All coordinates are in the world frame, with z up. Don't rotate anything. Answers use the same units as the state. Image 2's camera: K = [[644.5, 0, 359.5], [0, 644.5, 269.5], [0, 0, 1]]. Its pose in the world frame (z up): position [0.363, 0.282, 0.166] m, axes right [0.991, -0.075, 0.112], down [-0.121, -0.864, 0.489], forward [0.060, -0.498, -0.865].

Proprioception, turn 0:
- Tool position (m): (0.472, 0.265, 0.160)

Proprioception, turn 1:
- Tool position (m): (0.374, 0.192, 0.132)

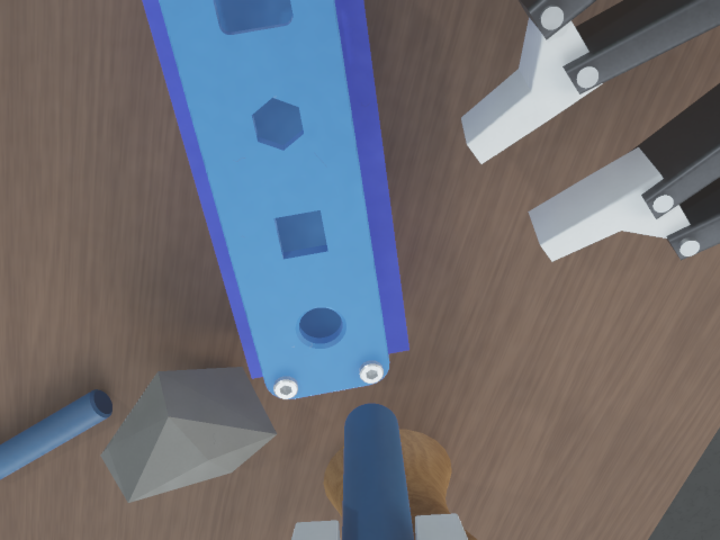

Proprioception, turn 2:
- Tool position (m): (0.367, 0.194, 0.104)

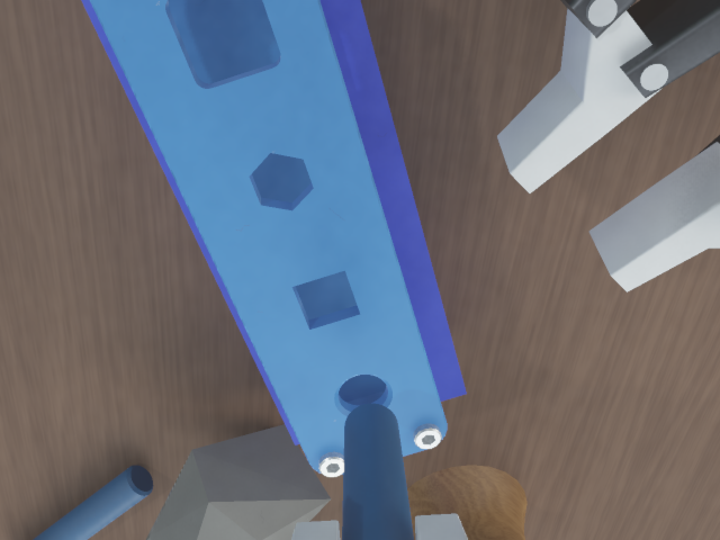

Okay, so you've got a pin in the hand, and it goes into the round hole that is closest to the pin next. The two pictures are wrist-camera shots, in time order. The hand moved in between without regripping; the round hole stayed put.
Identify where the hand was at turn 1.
(0.374, 0.192, 0.132)

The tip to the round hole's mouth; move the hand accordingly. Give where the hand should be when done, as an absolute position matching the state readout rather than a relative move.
(0.367, 0.190, 0.090)
